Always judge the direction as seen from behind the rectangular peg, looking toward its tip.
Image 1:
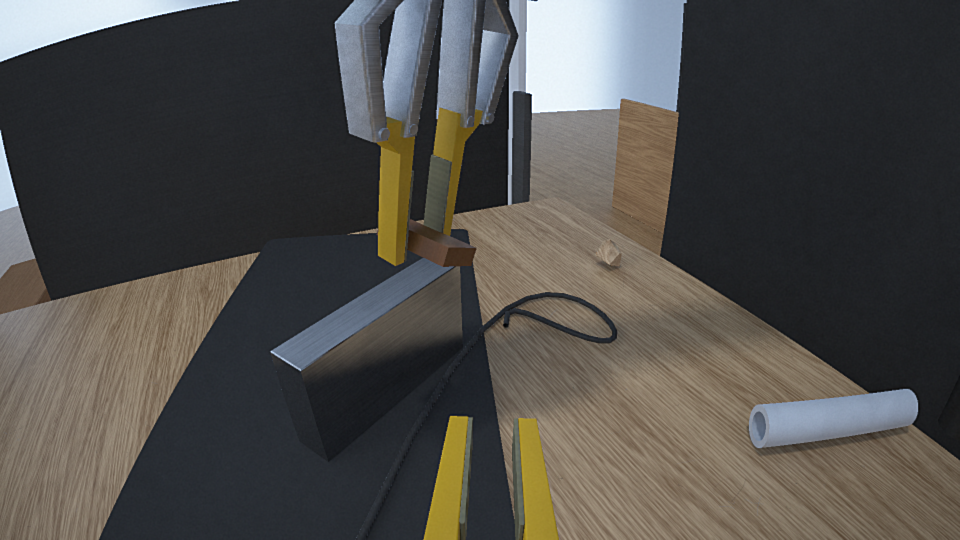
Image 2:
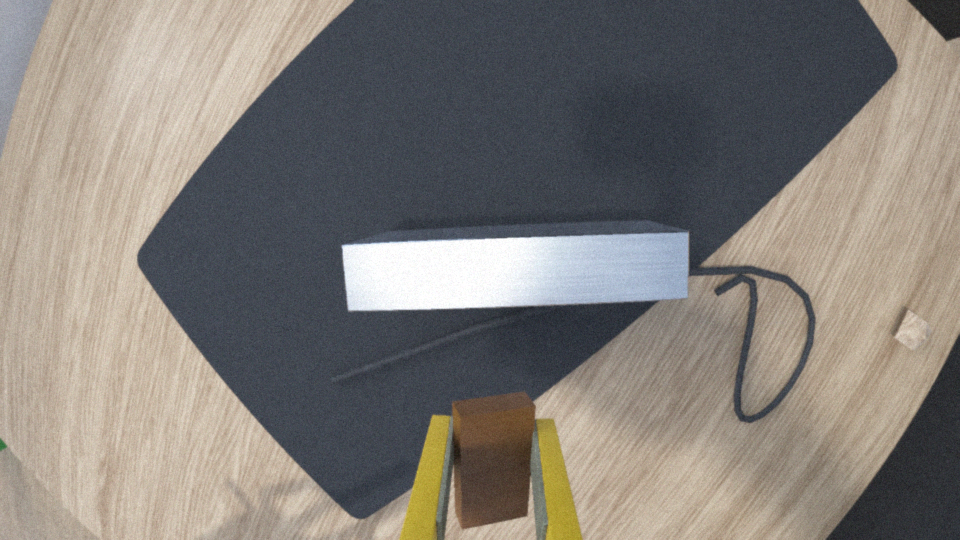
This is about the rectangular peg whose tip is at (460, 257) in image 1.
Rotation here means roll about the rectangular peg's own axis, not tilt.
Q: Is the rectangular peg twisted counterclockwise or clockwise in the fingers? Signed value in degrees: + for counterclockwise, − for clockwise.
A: 18
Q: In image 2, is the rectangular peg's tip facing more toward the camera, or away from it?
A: Away
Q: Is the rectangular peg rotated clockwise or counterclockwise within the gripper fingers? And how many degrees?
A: 18° counterclockwise
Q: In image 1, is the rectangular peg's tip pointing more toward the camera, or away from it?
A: Toward
